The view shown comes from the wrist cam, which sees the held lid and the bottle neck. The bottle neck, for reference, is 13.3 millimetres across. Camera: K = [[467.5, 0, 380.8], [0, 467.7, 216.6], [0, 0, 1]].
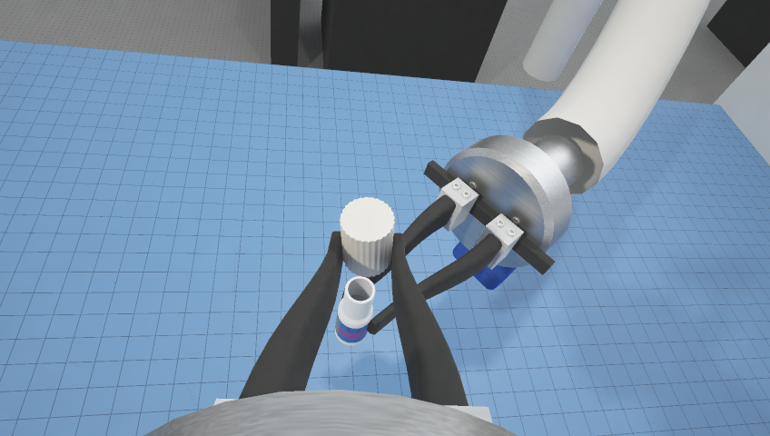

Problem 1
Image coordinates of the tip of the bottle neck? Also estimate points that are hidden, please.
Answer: [360, 289]
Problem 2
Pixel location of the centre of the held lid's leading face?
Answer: [367, 255]
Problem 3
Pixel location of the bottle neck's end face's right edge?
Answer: [375, 292]
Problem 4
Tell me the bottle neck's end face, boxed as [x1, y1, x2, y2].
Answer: [345, 275, 375, 303]
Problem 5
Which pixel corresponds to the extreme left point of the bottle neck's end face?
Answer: [345, 286]
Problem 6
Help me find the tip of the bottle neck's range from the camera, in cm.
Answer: 20.6 cm
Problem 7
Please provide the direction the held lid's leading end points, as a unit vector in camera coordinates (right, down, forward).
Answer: [-0.03, 0.58, 0.81]
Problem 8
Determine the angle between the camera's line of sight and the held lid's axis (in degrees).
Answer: 31°
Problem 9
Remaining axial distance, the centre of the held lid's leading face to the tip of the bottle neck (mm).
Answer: 29.3 mm
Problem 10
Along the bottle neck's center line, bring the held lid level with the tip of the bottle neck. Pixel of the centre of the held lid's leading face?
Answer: [359, 289]
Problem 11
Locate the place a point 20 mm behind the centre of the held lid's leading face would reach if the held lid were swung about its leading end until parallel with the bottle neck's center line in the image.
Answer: [373, 226]
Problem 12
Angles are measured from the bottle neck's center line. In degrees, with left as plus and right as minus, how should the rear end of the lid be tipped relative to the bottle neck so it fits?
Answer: -6°
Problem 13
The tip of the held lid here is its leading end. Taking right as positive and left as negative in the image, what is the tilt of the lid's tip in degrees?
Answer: 6°
